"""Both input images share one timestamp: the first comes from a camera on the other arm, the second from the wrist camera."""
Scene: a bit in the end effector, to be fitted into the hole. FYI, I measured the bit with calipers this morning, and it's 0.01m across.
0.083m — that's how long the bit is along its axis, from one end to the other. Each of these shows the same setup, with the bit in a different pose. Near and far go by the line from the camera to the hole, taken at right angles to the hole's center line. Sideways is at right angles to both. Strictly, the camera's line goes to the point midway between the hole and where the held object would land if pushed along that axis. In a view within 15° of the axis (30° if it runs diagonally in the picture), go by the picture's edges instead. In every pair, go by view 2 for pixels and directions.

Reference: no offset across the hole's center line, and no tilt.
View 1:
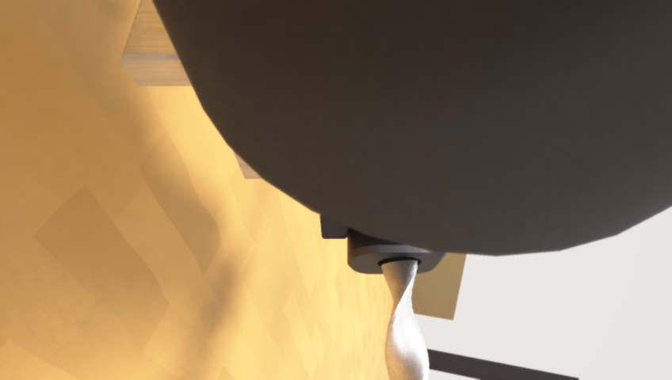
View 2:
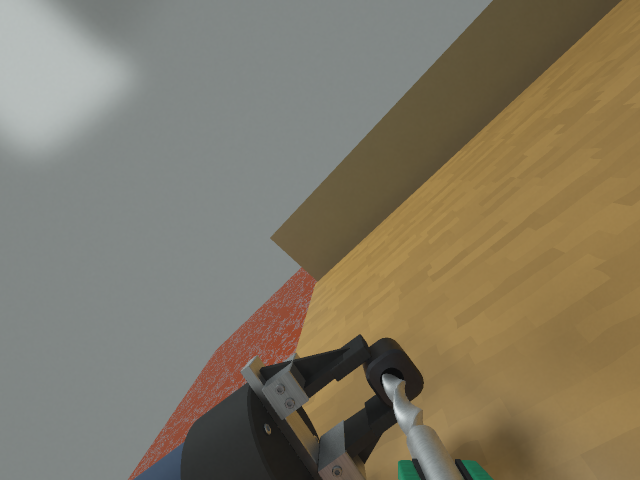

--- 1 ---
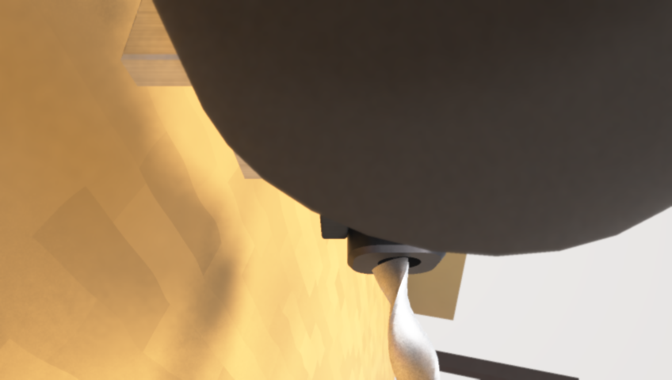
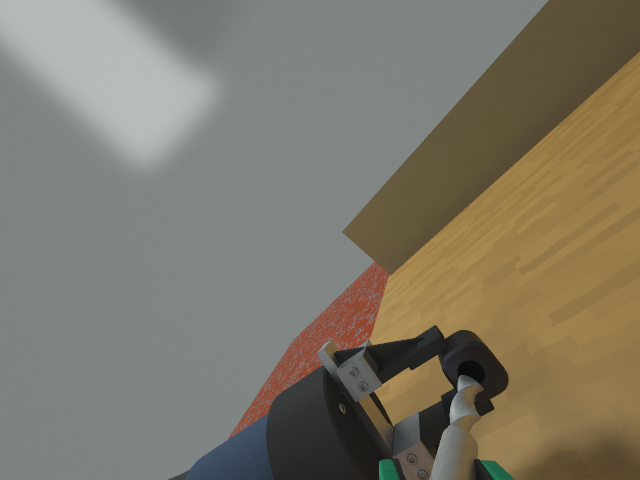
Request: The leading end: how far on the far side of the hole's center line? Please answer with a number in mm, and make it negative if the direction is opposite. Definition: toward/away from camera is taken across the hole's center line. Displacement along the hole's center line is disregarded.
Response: +3

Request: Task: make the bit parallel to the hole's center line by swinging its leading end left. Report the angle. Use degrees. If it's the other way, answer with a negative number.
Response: +13
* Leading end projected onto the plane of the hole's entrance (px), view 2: (470, 381)
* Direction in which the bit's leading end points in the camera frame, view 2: [0.51, 0.02, 0.86]
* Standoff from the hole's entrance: 1 mm

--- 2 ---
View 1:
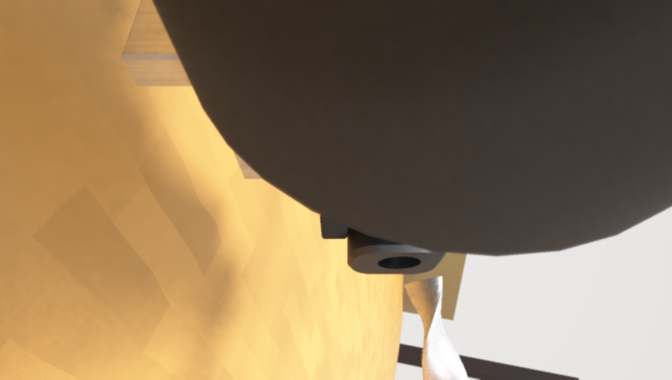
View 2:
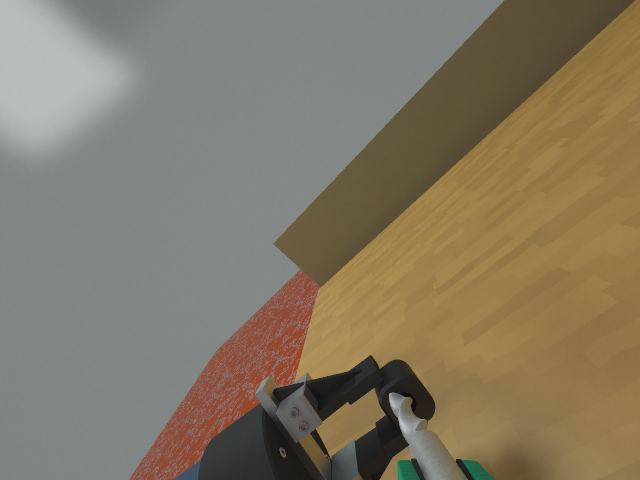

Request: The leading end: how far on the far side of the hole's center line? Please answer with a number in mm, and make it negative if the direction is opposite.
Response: -5
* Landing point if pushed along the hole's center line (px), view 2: (397, 394)
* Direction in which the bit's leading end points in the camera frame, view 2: [0.08, 0.20, 0.98]
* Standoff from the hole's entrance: 5 mm

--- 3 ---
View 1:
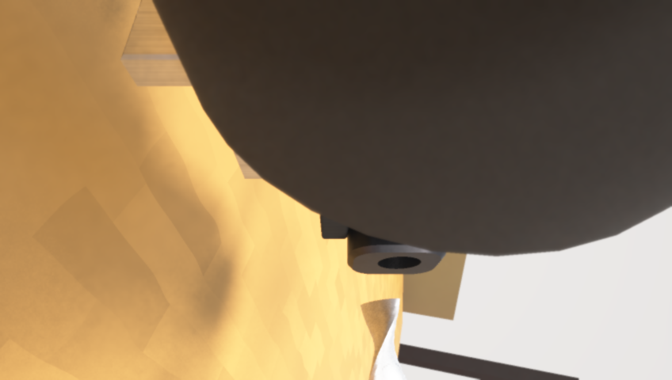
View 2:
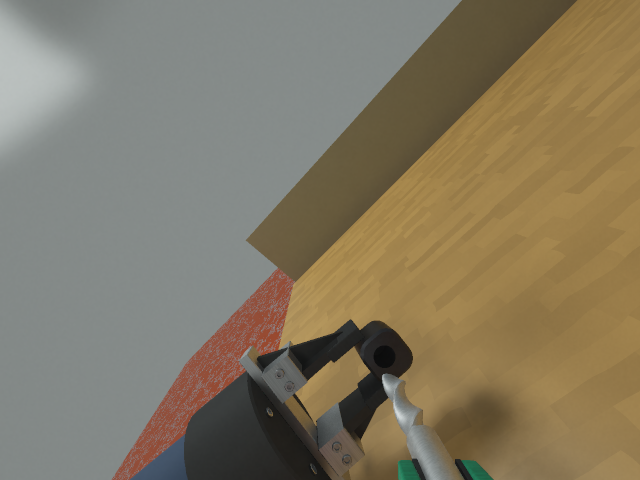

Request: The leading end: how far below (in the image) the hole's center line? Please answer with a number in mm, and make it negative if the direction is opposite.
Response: +7

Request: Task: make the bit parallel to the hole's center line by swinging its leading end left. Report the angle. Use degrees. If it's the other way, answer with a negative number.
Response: +5
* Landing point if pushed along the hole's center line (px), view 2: (385, 371)
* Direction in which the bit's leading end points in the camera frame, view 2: [0.04, 0.06, 1.00]
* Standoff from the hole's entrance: 11 mm

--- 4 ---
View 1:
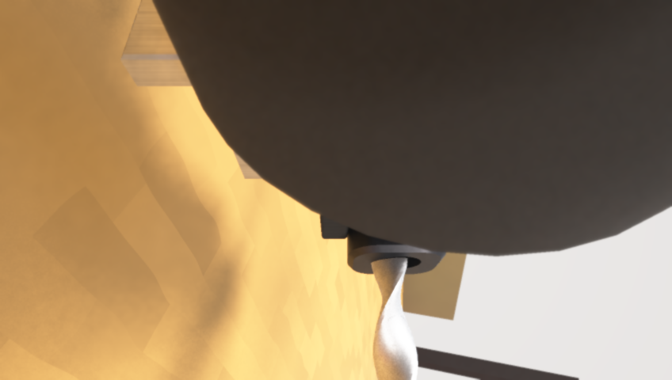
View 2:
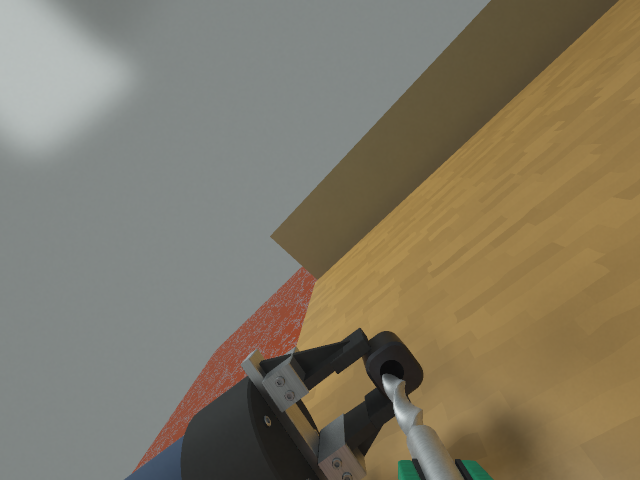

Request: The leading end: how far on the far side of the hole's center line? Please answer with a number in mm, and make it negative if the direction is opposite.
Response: +3

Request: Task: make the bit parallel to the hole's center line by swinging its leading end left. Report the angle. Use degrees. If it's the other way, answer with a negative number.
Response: 0
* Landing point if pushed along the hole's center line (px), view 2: (392, 379)
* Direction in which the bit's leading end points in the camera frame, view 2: [0.04, 0.06, 1.00]
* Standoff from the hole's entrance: 0 mm
